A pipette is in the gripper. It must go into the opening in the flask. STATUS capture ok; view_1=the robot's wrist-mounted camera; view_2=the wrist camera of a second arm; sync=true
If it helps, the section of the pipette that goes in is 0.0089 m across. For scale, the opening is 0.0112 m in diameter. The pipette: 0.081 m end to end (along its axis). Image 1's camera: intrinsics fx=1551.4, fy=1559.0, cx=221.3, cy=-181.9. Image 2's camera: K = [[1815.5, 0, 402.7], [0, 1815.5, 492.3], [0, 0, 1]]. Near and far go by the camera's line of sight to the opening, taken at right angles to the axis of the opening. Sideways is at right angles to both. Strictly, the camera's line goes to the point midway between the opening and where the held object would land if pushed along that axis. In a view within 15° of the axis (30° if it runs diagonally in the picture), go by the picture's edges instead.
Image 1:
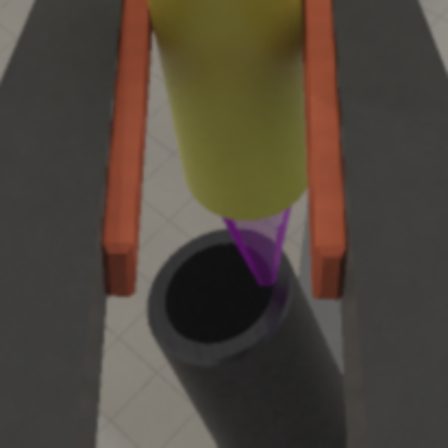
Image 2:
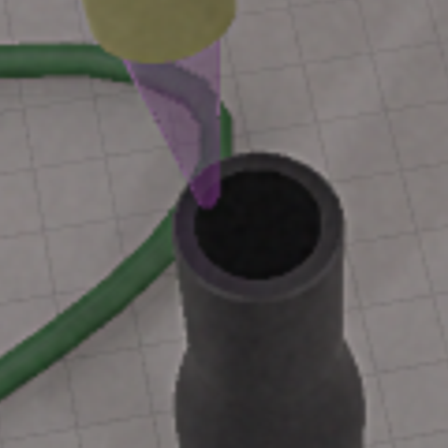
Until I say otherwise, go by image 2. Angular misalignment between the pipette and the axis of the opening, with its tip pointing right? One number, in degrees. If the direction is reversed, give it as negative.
5.1
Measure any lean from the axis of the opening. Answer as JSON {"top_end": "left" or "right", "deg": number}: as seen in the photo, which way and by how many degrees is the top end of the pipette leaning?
{"top_end": "left", "deg": 5.1}
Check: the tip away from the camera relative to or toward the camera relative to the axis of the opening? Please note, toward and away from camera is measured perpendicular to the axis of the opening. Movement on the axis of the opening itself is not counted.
Away
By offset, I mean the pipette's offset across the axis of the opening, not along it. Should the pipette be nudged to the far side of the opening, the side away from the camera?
No
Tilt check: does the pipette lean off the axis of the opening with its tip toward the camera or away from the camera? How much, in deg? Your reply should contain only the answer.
12.3° toward
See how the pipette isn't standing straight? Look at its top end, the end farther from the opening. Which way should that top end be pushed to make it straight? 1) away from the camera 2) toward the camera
2
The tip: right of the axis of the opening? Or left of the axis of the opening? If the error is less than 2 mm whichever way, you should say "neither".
Left
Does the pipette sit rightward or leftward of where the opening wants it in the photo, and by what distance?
Leftward, 4 mm
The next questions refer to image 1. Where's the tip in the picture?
(266, 278)
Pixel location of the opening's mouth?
(218, 292)
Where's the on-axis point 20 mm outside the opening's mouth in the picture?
(154, 168)
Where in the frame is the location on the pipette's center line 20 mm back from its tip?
(250, 169)
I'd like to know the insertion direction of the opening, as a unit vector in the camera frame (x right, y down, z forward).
[0.29, 0.74, 0.61]
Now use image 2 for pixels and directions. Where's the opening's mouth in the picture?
(258, 223)
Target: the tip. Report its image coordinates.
(207, 199)
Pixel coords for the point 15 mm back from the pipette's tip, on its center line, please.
(177, 71)
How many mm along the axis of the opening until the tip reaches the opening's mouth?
0 mm
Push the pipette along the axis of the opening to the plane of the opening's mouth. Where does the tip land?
(207, 201)
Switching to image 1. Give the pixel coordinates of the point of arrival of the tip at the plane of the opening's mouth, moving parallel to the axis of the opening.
(267, 280)
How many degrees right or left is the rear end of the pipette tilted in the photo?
8.0° right.
